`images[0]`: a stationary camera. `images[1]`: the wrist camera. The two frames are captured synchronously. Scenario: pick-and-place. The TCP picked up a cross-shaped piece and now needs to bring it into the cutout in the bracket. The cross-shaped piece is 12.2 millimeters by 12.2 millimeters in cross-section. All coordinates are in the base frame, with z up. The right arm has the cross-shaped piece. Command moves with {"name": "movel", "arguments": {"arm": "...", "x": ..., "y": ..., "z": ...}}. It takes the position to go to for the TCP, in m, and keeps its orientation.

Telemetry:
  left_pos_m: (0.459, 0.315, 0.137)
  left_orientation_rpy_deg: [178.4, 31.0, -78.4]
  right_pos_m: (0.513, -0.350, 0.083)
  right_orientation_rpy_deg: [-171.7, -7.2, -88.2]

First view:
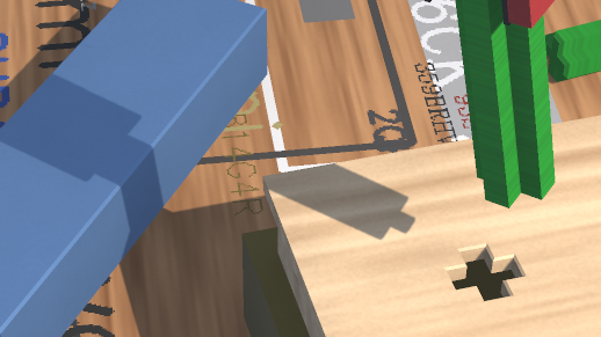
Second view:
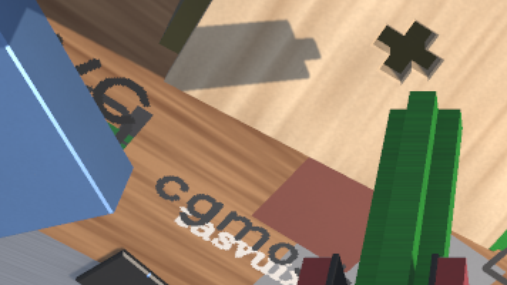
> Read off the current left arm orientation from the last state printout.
[178.4, 31.0, -78.4]
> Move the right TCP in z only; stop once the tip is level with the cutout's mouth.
{"name": "movel", "arguments": {"arm": "right", "x": 0.513, "y": -0.350, "z": 0.060}}
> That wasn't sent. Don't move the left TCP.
{"name": "movel", "arguments": {"arm": "left", "x": 0.459, "y": 0.315, "z": 0.137}}
